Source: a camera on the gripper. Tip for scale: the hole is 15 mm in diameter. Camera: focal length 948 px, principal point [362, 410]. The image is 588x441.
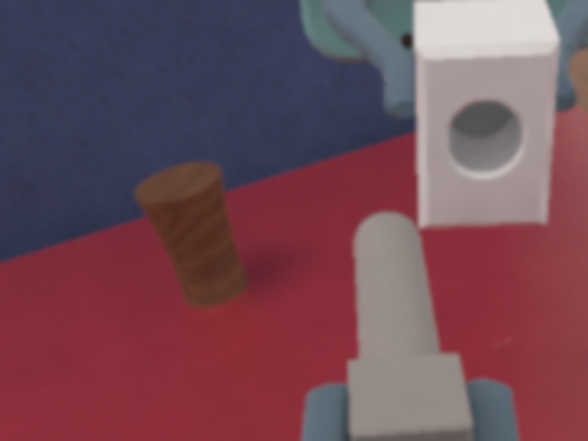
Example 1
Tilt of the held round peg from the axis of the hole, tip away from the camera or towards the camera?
Away
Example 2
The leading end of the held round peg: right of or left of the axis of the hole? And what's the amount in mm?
Left, 20 mm
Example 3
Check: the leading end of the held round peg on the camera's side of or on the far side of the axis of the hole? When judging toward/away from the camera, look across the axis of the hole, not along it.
Far side
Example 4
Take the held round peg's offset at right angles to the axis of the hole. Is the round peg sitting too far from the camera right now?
Yes
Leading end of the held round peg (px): [387, 242]
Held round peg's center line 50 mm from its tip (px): [402, 380]
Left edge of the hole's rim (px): [447, 142]
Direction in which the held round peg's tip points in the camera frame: [-0.03, -0.58, 0.81]
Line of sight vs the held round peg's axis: 26 degrees
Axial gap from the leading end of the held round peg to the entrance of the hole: 12 mm
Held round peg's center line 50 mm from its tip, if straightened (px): [379, 394]
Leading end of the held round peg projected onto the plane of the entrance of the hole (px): [388, 215]
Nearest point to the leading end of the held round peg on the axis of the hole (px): [488, 164]
